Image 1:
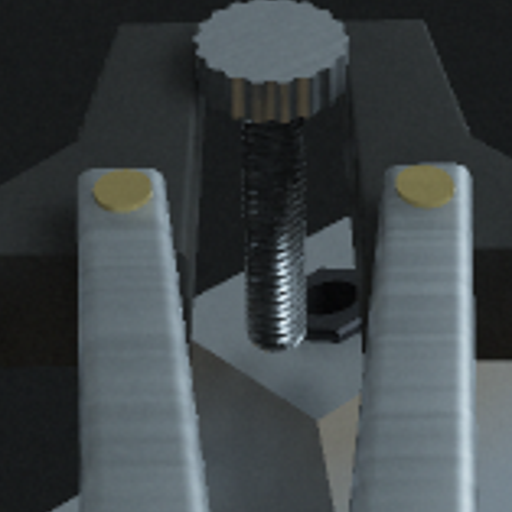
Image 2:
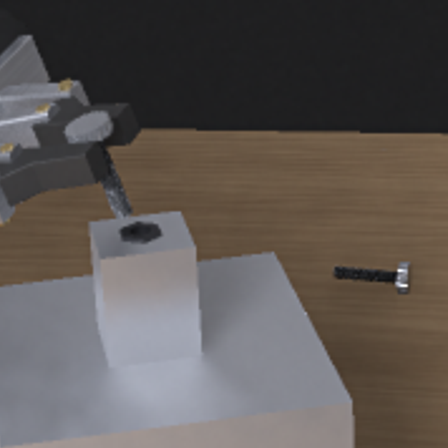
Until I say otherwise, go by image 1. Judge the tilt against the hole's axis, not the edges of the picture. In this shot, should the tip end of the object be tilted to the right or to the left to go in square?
It should be tilted to the right.

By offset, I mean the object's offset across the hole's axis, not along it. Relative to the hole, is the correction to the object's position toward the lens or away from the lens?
Away from the lens

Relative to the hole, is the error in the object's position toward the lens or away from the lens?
Toward the lens

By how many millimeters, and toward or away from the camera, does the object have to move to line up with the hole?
7.7 mm away from the camera.

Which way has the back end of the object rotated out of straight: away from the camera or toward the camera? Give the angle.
Toward the camera, 14°

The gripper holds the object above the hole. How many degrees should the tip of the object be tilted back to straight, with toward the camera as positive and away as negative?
+14°

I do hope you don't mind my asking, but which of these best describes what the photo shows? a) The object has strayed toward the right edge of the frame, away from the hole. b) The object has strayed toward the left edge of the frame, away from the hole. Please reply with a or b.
b

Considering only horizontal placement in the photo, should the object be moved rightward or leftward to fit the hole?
It should be moved rightward.
